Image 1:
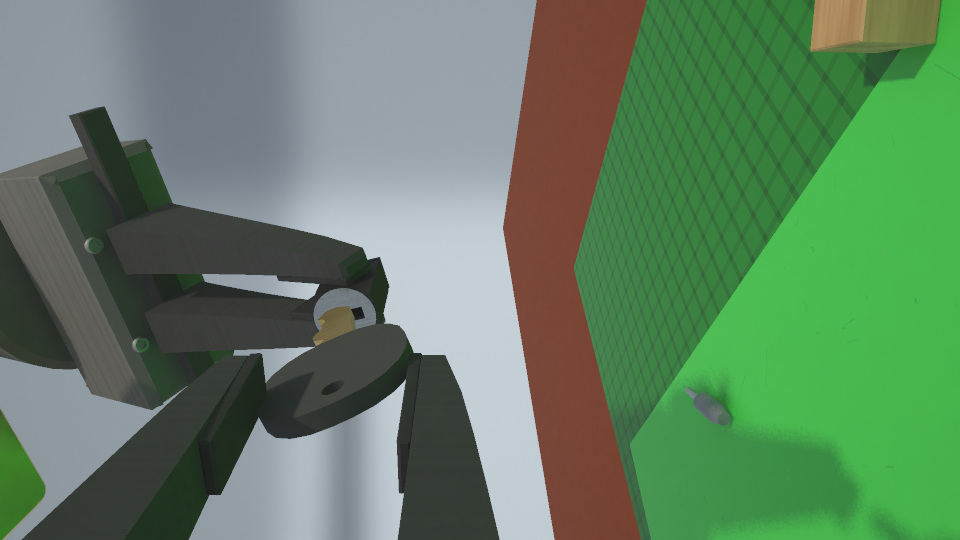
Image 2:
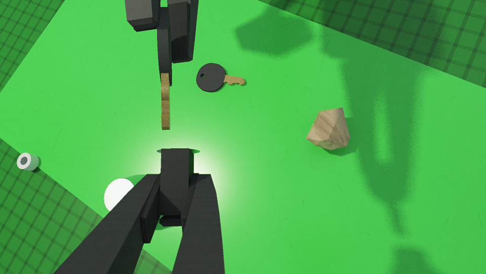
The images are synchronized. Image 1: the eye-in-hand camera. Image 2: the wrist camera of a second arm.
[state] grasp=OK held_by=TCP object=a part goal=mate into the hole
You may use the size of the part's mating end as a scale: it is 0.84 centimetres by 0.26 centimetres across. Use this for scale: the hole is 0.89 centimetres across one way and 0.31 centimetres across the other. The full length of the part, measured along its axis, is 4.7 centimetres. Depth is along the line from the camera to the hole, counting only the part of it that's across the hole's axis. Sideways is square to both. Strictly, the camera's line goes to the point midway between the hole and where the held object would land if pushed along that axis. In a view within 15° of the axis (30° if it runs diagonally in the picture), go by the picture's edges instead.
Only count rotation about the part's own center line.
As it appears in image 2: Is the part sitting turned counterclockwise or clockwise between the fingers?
clockwise
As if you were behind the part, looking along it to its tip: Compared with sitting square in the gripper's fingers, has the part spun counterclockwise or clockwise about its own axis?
counterclockwise
